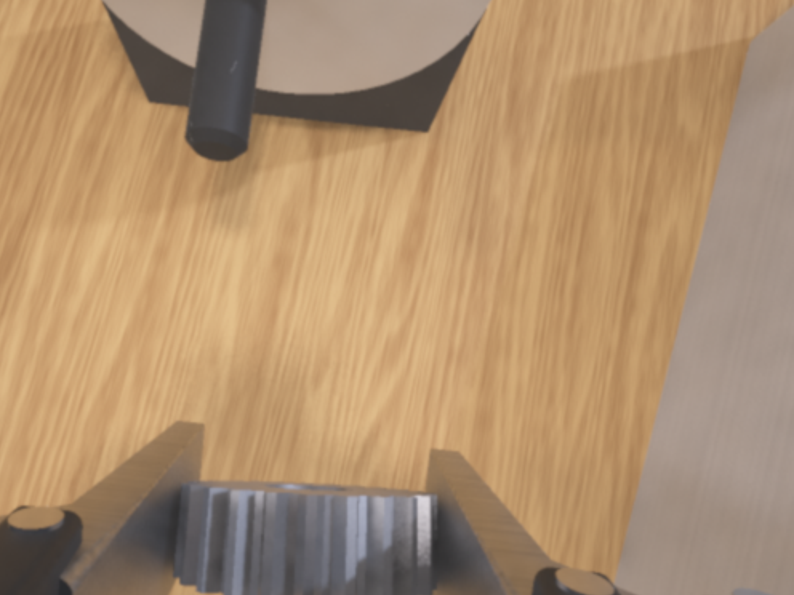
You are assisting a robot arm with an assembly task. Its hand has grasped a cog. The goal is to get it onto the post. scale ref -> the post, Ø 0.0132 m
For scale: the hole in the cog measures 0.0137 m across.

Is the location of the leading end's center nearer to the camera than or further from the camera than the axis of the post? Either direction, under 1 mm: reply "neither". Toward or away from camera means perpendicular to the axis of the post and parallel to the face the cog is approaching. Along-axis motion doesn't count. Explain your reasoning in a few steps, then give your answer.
Leading end at (308, 487), post at (215, 151)
Gap along the axis ≈ 62.8 mm
Pushed straight on, it lands at (347, 111)
Its miss has a component of 59.3 px nearer to the camera
Scale that way ≈ 2.49 px/mm
Offset = 59.3 / 2.49 = 23.8 mm
Answer: nearer

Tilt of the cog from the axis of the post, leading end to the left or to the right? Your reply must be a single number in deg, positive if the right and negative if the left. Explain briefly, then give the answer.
Leading end at (308, 487)
10 mm back along its center line: (305, 556)
If it were straight, that would be at (301, 555)
The difference has a component of 3.5 px to the right
At about 6.59 px/mm, that's 3.5 / 6.59 = 0.5 mm
Its back end leans asin(0.5 / 10) = 3° that way, so its leading end points to the left
Answer: -3

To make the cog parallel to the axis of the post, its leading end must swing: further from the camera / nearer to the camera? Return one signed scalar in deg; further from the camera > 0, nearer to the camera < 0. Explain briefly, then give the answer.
Leading end at (308, 487)
10 mm back along its center line: (305, 556)
If it were straight, that would be at (301, 555)
The difference has a component of 1.4 px nearer to the camera
At about 1.79 px/mm, that's 1.4 / 1.79 = 0.8 mm
Its back end leans asin(0.8 / 10) = 5° that way, so its leading end points further from the camera
Answer: -5

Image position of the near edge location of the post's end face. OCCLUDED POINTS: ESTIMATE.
(214, 141)

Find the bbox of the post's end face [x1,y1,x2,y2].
[192, 141, 237, 161]

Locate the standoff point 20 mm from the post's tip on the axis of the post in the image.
(202, 244)

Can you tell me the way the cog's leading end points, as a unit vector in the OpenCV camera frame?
[0.05, -0.97, 0.23]

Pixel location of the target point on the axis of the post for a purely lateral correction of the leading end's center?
(171, 459)
